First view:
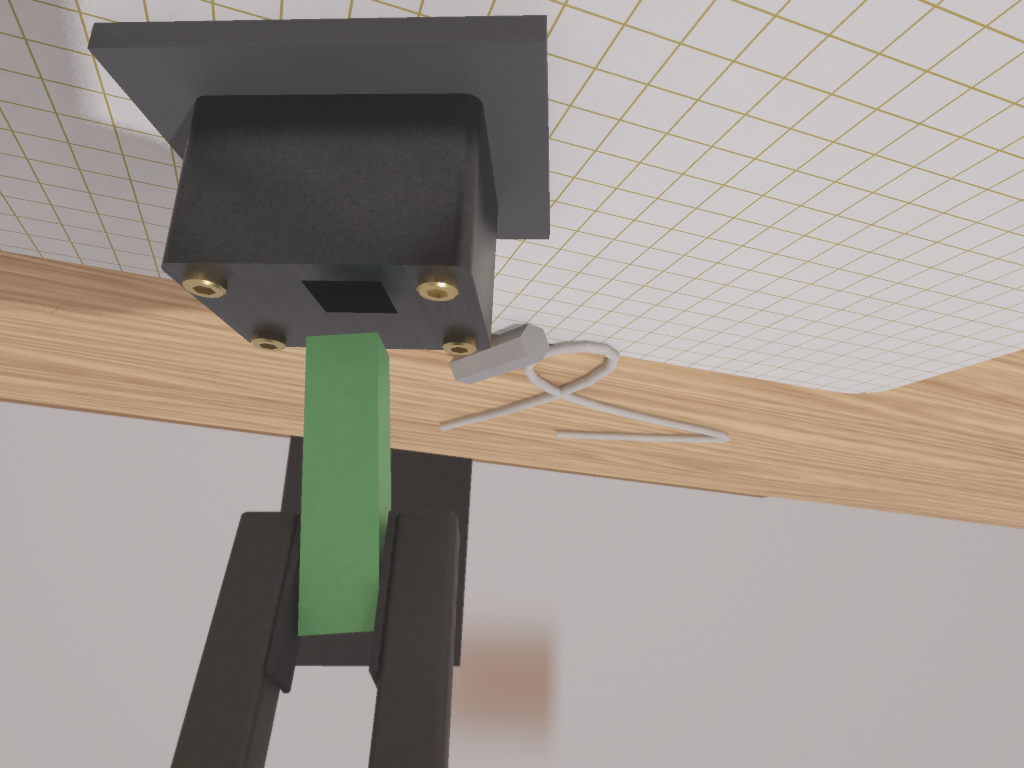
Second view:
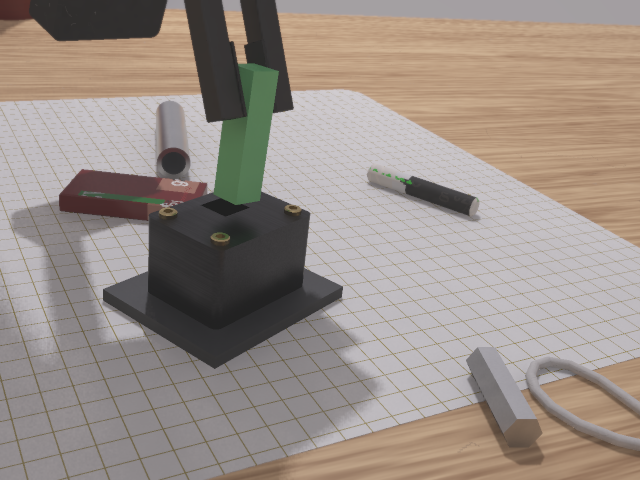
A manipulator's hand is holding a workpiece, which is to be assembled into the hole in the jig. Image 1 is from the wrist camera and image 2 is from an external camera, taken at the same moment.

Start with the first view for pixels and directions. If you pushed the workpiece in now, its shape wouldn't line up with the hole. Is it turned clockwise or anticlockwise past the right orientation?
It's turned clockwise past it.

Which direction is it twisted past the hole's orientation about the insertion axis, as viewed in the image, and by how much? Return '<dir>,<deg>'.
clockwise,4

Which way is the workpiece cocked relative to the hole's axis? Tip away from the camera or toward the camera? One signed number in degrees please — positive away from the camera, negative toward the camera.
2

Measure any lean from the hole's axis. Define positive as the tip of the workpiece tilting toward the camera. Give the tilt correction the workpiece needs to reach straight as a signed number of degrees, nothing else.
2

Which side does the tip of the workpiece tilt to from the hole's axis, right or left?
left

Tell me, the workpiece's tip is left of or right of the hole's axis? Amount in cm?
right, 0.1 cm

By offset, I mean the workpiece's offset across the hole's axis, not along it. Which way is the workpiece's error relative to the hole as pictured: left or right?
Right

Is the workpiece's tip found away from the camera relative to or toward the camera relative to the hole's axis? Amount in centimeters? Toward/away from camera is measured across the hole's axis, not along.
away, 0.7 cm
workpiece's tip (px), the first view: [349, 347]
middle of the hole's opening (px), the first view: [351, 297]
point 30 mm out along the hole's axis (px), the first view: [329, 481]
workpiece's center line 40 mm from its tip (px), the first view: [347, 592]
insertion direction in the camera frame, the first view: [0.04, -0.96, 0.29]
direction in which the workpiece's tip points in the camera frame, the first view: [-0.06, -0.95, 0.30]
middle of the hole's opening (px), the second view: [225, 206]
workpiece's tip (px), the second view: [236, 197]
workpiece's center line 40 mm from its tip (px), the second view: [252, 84]
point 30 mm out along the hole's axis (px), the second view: [229, 126]
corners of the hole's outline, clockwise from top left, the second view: [200, 205], [225, 196], [250, 207], [225, 216]
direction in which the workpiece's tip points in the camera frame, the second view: [-0.17, 0.92, 0.35]
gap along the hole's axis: 0.6 cm
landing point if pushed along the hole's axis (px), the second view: [235, 213]
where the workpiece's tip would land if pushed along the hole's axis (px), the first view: [353, 313]

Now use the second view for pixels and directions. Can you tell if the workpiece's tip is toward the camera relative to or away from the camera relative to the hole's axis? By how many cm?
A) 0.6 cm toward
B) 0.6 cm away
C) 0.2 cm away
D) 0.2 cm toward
A
